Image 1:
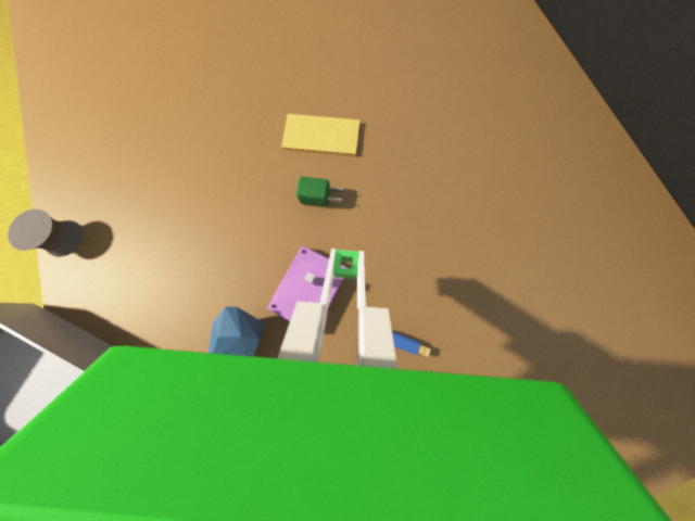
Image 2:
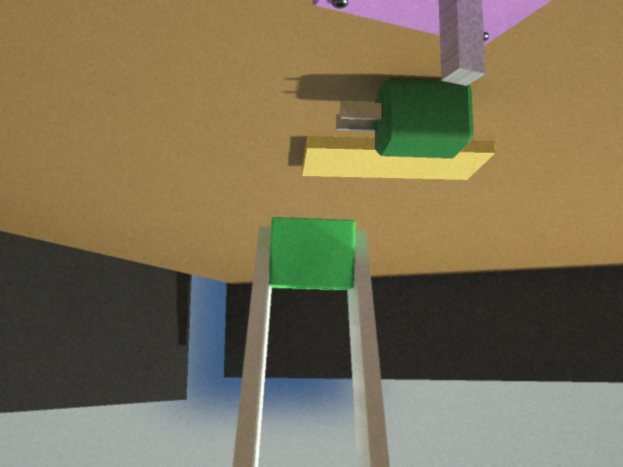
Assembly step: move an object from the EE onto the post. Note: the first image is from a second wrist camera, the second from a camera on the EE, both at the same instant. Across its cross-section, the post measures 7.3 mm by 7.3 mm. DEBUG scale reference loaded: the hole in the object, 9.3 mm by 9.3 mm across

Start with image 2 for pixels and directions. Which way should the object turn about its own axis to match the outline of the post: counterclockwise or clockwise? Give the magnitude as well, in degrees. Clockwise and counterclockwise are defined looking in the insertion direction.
22° clockwise
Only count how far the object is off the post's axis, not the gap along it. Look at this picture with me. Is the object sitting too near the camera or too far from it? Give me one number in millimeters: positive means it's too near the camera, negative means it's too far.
-1.0 mm
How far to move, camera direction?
1.0 mm toward the camera.
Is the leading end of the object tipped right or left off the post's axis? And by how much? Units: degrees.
2° right
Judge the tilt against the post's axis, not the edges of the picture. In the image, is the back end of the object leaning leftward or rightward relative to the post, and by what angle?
Leftward, 2°
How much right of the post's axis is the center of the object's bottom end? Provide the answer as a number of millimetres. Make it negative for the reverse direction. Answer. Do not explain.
-35.8
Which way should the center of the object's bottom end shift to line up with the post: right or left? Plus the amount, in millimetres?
35.8 mm right
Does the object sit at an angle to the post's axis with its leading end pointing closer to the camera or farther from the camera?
closer
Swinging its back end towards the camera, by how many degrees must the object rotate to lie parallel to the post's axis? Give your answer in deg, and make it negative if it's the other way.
+5
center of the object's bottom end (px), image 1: (346, 267)
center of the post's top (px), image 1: (309, 277)
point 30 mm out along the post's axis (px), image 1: (303, 272)
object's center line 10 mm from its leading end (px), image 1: (346, 264)
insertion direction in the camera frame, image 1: [0.02, 0.20, 0.98]
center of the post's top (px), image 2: (463, 77)
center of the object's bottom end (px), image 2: (312, 223)
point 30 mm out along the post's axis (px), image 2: (468, 200)
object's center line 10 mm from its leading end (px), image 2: (311, 266)
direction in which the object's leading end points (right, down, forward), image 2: [0.03, -0.99, 0.11]
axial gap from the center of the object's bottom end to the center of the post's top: 34.6 mm
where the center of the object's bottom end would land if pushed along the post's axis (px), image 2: (313, 85)
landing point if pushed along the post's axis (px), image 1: (346, 274)
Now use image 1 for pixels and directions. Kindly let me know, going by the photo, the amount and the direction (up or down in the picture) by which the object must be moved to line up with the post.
Down, 3.3 mm
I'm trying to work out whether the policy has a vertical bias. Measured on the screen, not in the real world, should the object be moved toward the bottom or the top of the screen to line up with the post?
Bottom
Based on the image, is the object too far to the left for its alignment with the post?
No
